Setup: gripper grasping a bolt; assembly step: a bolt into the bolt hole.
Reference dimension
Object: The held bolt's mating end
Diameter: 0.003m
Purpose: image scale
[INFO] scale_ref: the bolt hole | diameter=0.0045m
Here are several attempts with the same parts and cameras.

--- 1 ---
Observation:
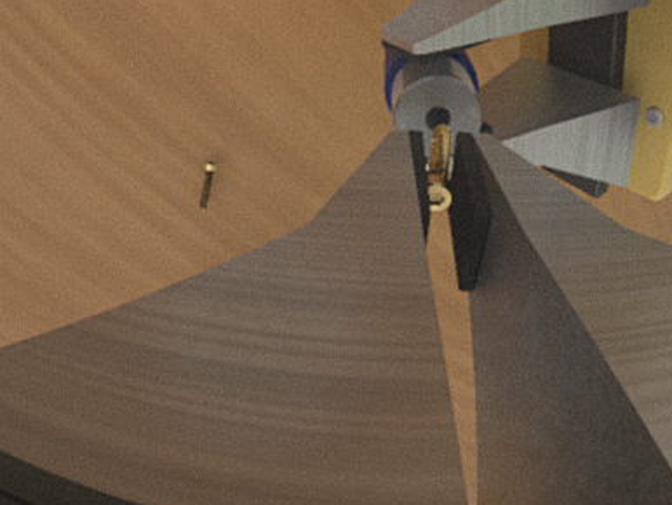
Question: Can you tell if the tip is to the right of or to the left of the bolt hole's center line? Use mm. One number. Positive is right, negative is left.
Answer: 0.2
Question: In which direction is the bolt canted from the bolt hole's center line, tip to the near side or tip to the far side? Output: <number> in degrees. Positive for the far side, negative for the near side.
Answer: -1
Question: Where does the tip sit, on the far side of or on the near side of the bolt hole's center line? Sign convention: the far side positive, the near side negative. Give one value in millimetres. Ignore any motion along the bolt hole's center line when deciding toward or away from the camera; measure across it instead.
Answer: 0.1
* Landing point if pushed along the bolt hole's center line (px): [439, 119]

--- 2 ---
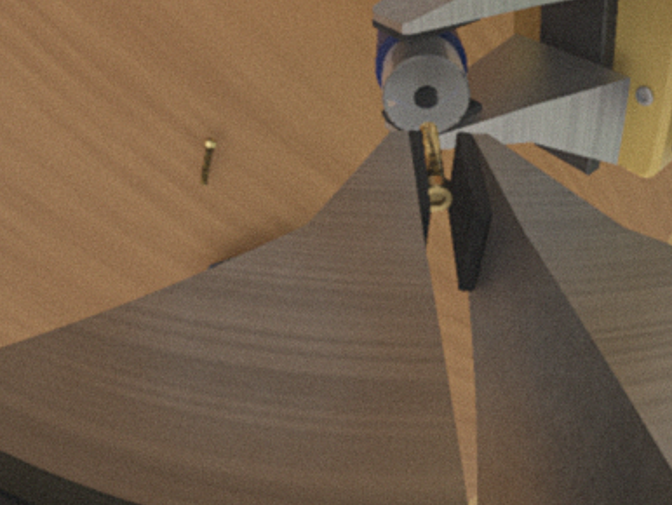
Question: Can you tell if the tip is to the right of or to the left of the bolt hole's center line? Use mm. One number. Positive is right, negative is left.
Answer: -0.4
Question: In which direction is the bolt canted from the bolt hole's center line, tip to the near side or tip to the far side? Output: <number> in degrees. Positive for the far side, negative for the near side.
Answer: -3
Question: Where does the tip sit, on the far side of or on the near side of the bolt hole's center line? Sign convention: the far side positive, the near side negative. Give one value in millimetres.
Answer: 1.5
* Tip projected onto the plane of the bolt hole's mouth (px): [424, 105]

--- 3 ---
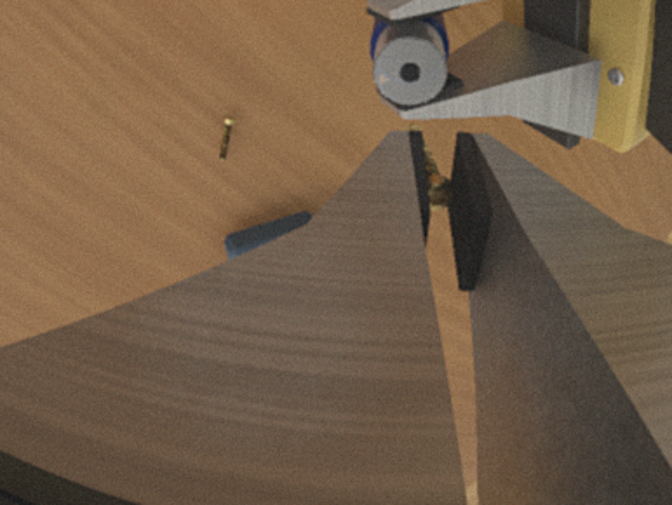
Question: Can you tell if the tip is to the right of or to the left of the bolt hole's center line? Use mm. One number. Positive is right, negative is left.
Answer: 0.2
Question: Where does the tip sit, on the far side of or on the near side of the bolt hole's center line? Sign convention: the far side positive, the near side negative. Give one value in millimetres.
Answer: -1.1
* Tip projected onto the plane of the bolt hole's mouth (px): [410, 67]

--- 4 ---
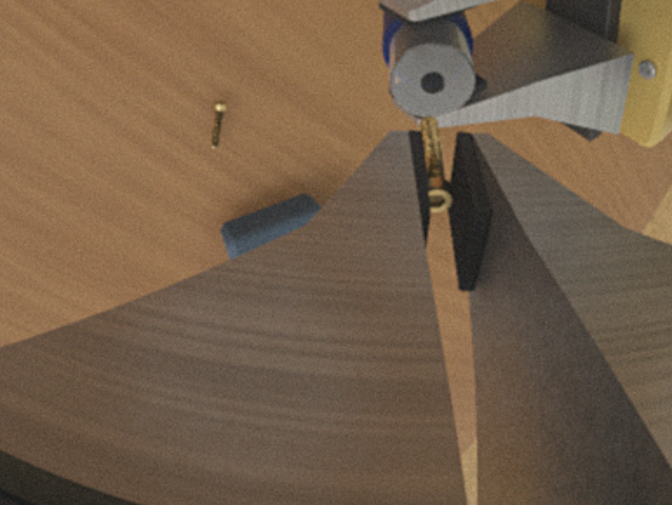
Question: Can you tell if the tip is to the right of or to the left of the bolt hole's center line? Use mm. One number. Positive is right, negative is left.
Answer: -1.4
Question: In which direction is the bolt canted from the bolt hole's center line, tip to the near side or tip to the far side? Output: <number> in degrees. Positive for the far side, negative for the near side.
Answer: 0
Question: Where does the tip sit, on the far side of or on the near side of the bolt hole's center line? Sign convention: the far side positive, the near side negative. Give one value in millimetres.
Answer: 0.4
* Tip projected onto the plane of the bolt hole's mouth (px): [425, 85]

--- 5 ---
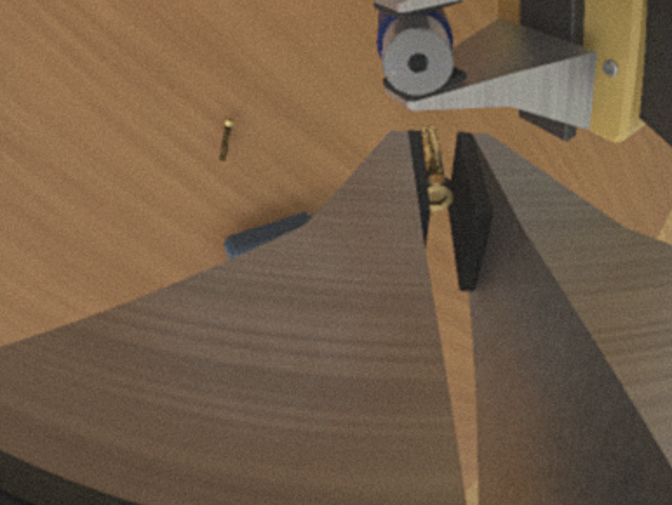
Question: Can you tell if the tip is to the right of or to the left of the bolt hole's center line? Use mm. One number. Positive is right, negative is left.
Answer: 0.0
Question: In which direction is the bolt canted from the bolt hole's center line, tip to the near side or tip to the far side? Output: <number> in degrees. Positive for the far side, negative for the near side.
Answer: 0
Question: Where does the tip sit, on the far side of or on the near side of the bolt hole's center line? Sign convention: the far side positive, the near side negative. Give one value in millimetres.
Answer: 0.0
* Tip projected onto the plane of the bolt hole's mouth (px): [418, 63]

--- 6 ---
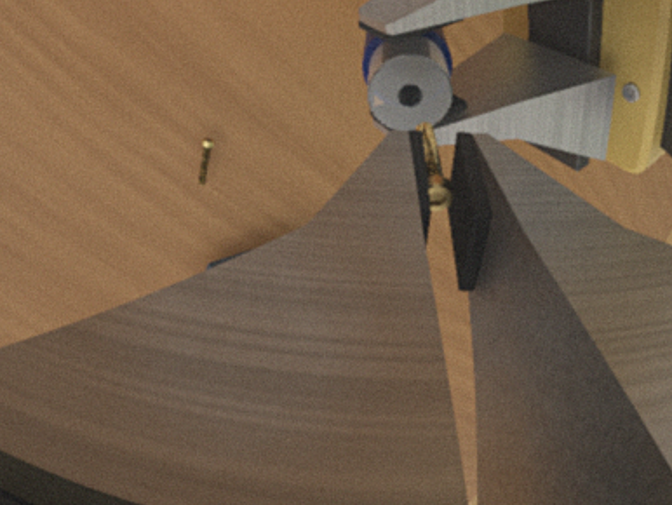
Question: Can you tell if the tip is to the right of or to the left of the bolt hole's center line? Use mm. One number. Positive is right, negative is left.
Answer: 1.8
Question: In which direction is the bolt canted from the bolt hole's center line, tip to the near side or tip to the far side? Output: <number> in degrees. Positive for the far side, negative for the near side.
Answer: -2
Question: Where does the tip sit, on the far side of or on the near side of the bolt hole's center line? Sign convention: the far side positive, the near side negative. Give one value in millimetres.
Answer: 0.9
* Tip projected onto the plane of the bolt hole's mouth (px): [420, 99]

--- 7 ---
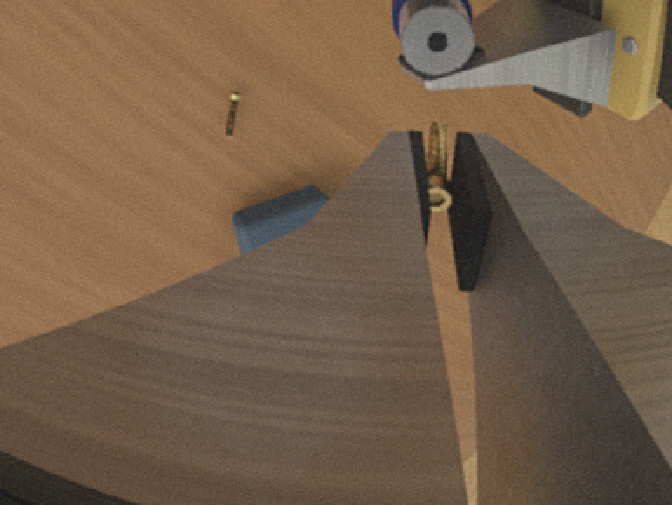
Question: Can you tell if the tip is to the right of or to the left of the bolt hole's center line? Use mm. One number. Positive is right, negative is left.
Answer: -2.6
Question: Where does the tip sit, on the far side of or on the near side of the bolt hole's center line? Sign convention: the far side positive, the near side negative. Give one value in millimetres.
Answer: 2.4
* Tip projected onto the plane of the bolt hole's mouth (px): [427, 55]

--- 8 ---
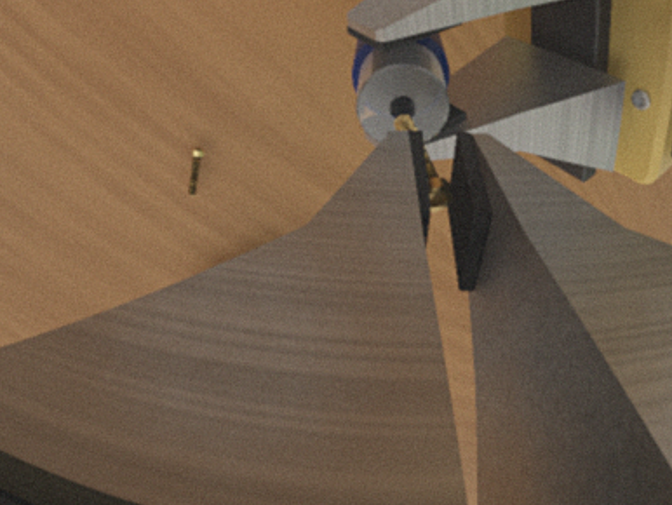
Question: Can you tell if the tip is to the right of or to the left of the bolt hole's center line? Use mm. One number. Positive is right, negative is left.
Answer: -0.1
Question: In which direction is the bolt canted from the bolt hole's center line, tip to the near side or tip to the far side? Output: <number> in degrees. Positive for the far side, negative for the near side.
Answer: -11
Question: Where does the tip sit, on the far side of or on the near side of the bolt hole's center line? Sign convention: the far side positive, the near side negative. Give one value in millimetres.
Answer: 0.5
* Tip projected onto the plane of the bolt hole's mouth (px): [402, 111]
